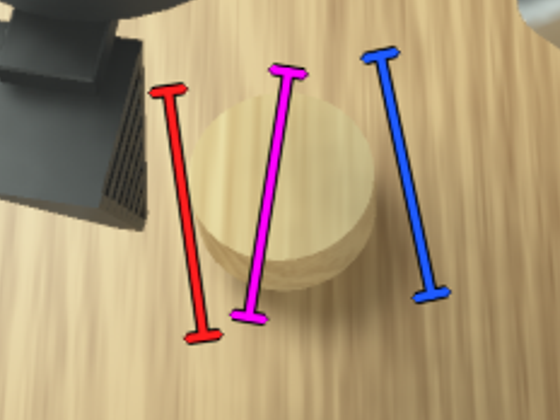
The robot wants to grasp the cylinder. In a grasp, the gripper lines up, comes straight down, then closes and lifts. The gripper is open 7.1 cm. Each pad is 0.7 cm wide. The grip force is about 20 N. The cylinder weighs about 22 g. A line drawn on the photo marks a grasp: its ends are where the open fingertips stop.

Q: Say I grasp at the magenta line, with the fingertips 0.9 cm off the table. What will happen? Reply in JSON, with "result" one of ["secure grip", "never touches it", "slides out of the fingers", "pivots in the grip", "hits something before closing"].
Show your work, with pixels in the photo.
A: Open fingertips: (248, 317) and (288, 72)
Way in: clear.
The fingers overlap it by 1.1 cm from their tips.
Width at the pads: 4.7 cm
Once gripped, the pads press on it head-on.
Weight: about 22 g
Center of mass: (283, 191), 0.4 cm horizontally from the middle of where it's gripped
The pads can hold that.
Answer: {"result": "secure grip"}
